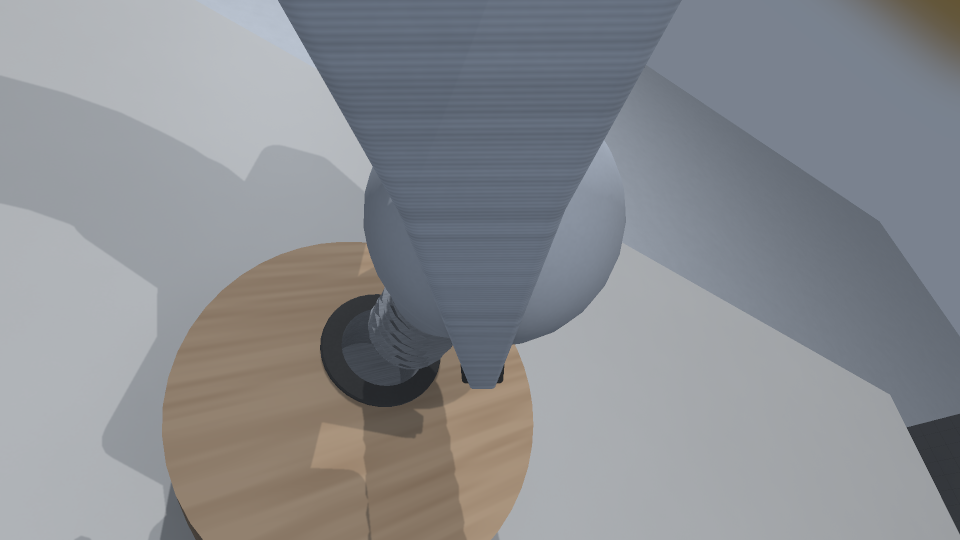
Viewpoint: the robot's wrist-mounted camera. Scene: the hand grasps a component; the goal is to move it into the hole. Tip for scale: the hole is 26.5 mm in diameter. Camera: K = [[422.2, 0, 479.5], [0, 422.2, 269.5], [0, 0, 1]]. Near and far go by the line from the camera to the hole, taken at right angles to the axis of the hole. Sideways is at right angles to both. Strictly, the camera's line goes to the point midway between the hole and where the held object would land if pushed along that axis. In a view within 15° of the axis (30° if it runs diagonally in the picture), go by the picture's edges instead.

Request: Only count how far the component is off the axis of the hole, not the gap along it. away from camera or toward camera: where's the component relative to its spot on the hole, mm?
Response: away from camera, 3.1 mm

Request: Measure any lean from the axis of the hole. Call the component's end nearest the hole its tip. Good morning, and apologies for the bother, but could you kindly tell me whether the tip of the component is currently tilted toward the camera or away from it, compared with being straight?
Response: Away

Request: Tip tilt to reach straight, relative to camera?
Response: 3.1° toward the camera.

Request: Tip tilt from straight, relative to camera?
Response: 3.1° away from the camera.

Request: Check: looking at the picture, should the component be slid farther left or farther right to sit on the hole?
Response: Farther left

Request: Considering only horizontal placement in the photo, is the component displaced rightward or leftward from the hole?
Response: It's displaced rightward.
